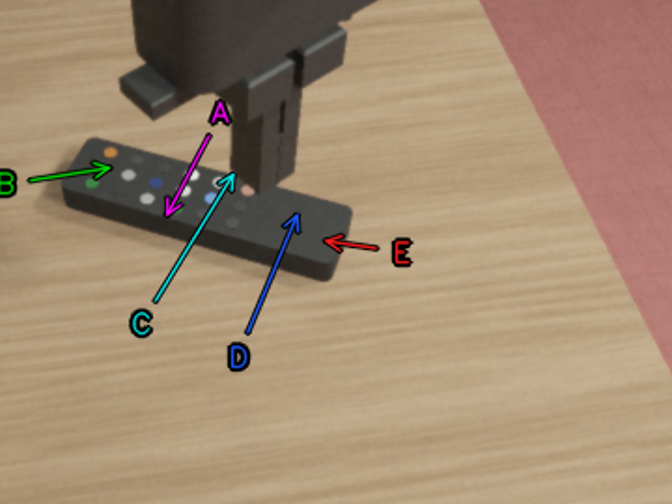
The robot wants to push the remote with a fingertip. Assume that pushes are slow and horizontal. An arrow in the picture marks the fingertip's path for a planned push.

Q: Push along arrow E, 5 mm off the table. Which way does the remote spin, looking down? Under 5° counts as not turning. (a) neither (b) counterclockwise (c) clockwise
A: a
